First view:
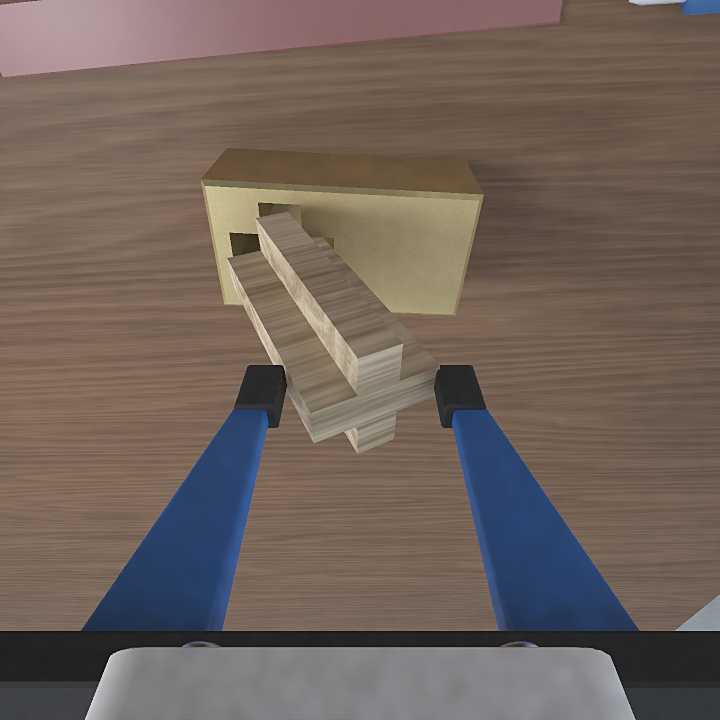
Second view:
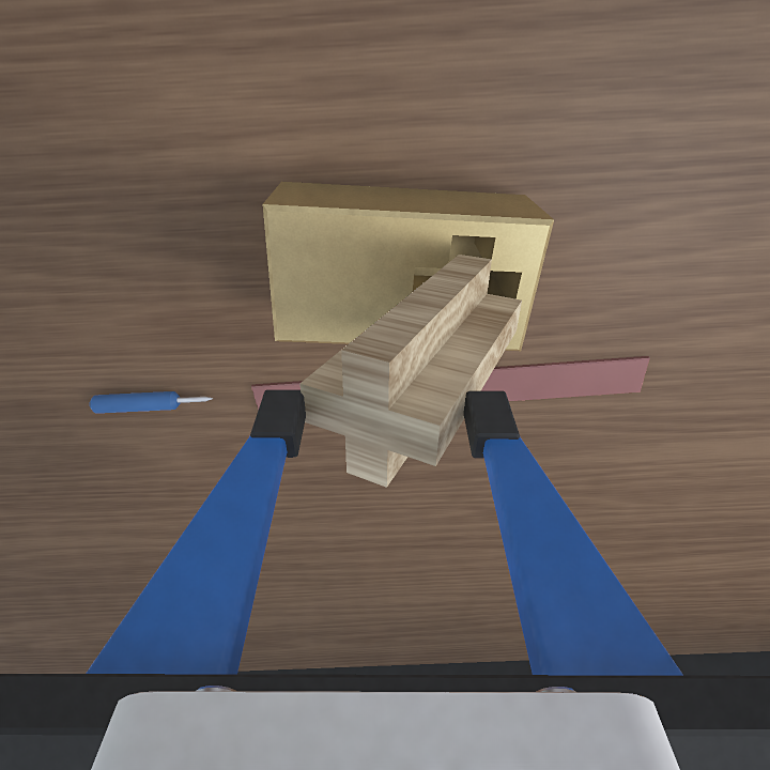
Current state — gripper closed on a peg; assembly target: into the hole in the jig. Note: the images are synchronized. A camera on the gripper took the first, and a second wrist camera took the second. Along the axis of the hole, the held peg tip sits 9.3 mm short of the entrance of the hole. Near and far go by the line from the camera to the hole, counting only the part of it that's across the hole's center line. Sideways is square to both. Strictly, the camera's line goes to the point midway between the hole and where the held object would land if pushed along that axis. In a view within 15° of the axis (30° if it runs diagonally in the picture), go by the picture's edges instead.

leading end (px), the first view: [278, 261]
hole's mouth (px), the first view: [283, 253]
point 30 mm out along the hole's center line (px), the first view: [268, 299]
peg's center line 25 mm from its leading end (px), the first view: [304, 299]
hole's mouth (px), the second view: [465, 289]
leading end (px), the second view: [469, 306]
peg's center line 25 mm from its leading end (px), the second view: [442, 336]
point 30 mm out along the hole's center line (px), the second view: [481, 329]
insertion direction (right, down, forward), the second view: [-0.02, -0.56, 0.83]
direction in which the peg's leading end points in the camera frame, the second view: [0.45, -0.48, 0.76]
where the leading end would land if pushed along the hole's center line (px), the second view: [464, 294]
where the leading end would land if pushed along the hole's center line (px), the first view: [282, 248]
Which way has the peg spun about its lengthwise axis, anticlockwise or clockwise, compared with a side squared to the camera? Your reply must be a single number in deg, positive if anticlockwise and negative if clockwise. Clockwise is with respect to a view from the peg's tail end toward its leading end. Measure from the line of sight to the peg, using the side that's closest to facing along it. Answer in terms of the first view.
-24
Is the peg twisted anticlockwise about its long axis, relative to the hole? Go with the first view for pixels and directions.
yes
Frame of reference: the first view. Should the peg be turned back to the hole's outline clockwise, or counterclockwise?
clockwise
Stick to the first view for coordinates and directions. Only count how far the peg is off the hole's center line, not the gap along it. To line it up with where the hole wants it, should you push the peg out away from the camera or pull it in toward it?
Push out
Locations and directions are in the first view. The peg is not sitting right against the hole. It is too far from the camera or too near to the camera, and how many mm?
Too near to the camera, by 1.9 mm.
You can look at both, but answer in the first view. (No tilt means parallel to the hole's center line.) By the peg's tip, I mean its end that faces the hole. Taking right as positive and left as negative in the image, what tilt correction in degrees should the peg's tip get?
26°
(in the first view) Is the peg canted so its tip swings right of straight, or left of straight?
Left
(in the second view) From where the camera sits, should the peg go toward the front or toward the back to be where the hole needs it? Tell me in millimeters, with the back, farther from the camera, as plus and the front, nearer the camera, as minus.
-1.8 mm
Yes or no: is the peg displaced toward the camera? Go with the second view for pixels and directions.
No
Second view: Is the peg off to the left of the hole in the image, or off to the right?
It's off to the left.
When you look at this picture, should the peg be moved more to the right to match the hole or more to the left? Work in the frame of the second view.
right
